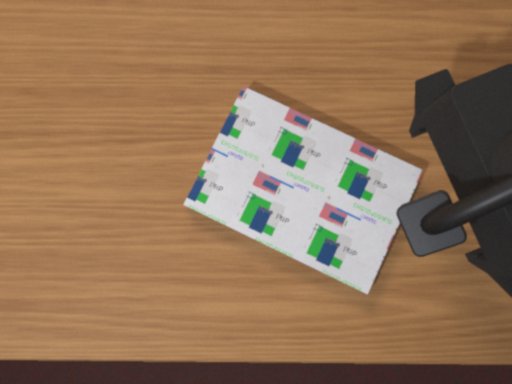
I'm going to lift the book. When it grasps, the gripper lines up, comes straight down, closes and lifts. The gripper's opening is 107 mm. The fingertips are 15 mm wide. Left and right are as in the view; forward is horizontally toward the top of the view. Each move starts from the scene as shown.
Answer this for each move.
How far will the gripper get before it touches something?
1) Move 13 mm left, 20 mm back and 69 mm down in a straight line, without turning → About 39 mm
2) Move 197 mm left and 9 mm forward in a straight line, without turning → All the way
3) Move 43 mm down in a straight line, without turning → All the way
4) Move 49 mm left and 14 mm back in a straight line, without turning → All the way
